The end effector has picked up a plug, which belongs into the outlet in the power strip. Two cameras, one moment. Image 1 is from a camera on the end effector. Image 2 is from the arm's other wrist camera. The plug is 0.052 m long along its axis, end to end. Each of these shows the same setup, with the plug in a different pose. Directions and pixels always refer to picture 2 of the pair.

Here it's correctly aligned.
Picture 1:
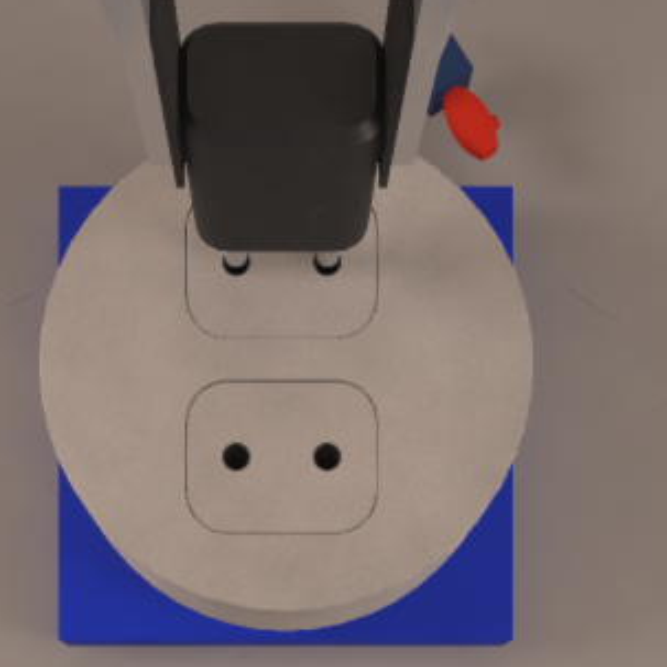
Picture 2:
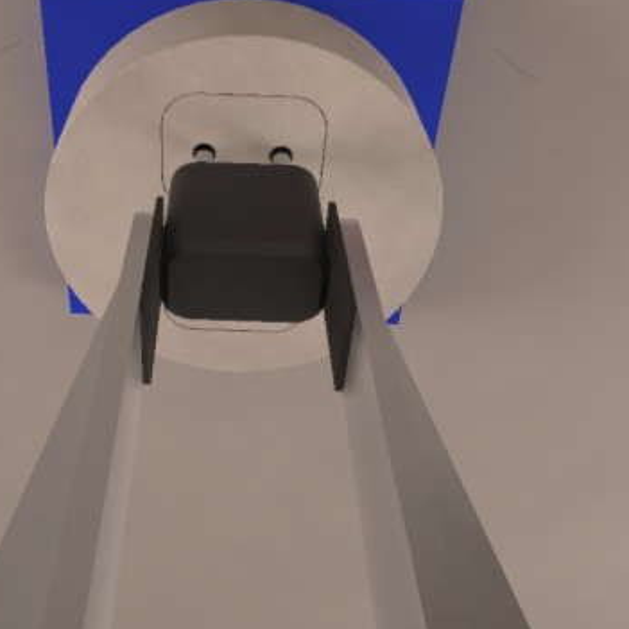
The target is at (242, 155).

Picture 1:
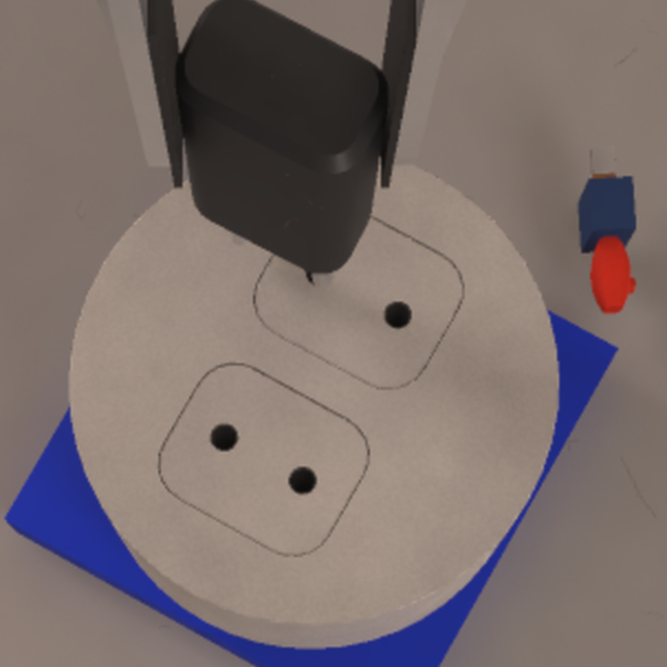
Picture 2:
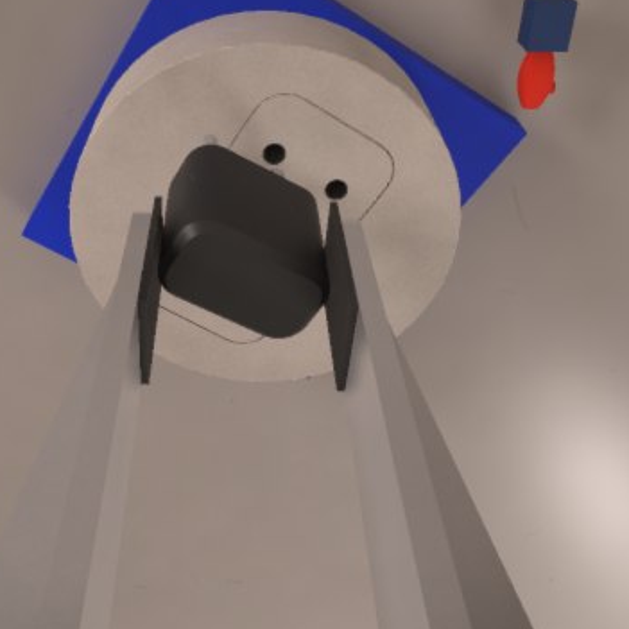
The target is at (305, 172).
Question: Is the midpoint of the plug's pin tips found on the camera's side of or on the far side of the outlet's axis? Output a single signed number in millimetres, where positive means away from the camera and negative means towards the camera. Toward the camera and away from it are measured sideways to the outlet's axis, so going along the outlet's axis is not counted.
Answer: -7.2
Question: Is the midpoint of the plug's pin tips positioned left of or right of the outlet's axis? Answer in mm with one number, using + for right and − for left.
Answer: -15.4
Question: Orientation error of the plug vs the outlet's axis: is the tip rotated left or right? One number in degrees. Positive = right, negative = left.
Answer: -1
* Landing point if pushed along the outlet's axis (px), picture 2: (242, 150)
